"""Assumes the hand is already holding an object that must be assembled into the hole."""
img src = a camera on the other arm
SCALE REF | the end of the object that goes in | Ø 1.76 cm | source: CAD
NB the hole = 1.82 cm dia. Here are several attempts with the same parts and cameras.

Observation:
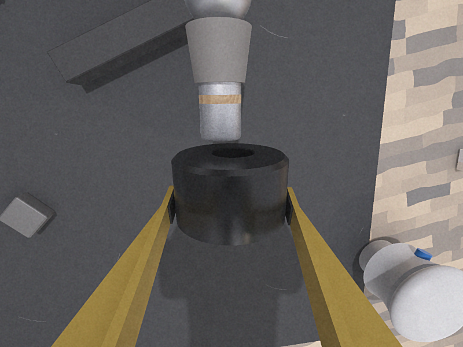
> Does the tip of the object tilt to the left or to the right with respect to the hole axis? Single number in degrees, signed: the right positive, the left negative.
0

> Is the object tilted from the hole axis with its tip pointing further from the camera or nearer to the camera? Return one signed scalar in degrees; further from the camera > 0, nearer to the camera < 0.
0

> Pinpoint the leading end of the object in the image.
(220, 137)

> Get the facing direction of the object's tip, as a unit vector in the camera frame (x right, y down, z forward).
[0.01, 0.95, 0.32]

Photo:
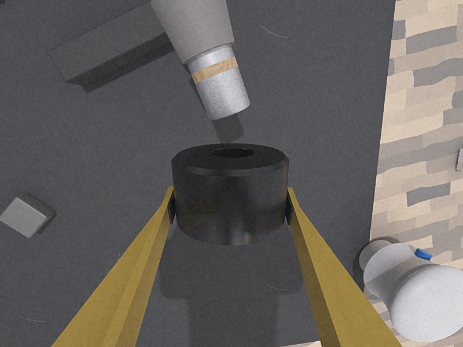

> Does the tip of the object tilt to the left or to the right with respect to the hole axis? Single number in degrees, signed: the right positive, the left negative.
20

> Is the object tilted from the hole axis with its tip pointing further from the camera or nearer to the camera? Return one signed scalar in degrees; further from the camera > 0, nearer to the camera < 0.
4

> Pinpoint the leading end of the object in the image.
(230, 112)

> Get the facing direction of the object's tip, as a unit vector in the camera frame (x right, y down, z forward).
[0.35, 0.87, 0.35]

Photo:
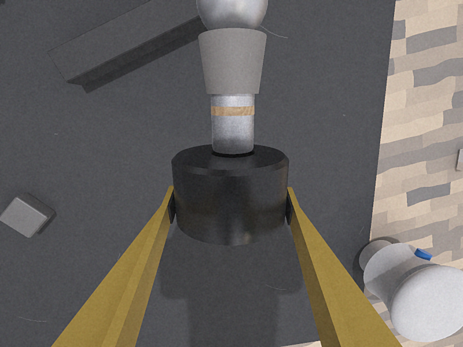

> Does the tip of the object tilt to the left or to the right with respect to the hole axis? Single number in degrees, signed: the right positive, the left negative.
0

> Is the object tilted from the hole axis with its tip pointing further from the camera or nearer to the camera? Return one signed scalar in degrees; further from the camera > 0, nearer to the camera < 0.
0

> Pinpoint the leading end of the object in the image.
(232, 149)

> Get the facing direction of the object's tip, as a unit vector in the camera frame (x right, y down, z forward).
[0.01, 0.95, 0.32]

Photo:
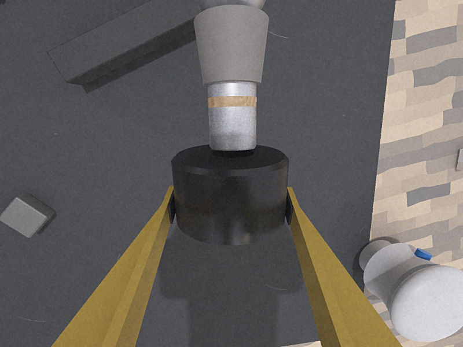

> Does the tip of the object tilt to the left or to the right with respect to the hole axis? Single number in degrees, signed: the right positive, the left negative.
1

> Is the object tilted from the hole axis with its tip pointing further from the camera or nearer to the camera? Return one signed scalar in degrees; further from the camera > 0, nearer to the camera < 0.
-5

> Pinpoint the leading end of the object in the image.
(233, 147)

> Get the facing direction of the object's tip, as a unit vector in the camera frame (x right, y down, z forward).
[0.02, 0.97, 0.22]

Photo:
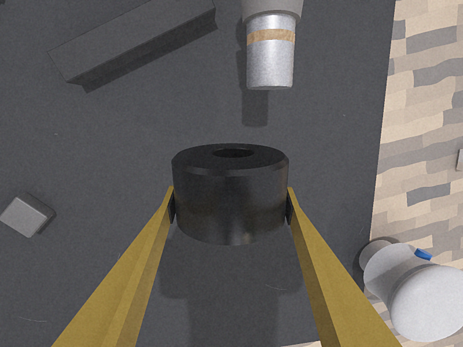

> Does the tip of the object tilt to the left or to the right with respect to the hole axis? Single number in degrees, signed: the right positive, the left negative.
0

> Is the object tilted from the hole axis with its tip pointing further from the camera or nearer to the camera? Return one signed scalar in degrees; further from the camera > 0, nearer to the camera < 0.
-4

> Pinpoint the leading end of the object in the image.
(269, 88)

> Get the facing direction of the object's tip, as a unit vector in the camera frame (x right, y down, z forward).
[0.01, 0.97, 0.24]

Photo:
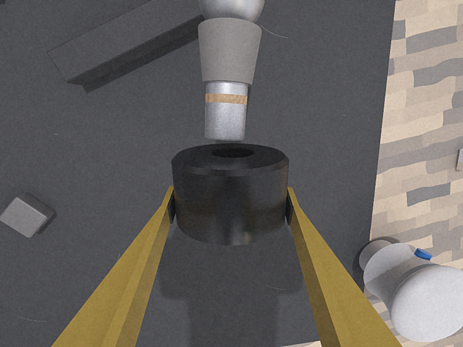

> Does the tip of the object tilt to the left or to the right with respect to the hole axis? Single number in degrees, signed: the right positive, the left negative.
-4

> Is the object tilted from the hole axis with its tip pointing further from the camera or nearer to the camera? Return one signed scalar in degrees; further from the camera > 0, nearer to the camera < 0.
-4

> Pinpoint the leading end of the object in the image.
(224, 138)

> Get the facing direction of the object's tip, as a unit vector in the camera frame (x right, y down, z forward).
[-0.06, 0.97, 0.24]

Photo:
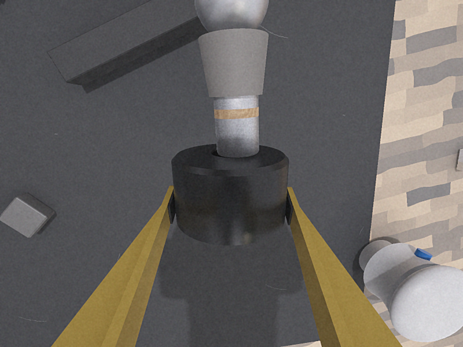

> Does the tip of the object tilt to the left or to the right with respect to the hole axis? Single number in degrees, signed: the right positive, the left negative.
3

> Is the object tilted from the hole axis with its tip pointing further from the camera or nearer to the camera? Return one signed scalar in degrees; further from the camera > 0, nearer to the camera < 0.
0

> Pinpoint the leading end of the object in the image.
(238, 152)

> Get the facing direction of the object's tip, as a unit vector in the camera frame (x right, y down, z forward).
[0.05, 0.95, 0.32]

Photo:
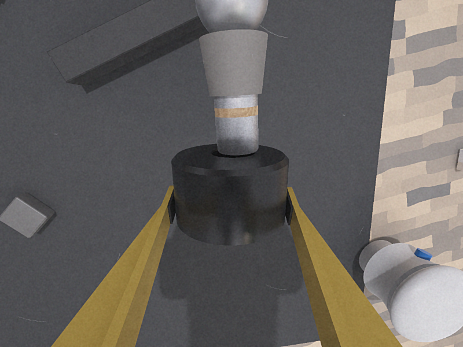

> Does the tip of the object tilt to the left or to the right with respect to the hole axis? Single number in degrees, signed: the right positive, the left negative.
2

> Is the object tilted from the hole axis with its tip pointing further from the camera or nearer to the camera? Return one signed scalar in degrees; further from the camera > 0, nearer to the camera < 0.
1

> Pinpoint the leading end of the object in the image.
(237, 150)

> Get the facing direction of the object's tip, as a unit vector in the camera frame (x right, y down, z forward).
[0.05, 0.94, 0.34]
